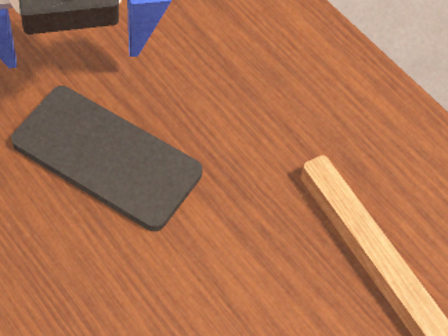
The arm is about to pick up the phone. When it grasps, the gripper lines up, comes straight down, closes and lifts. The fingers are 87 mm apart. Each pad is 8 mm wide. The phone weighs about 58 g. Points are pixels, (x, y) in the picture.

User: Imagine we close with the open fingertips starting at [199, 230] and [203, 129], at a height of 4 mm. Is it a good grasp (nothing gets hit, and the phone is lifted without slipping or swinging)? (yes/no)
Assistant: no
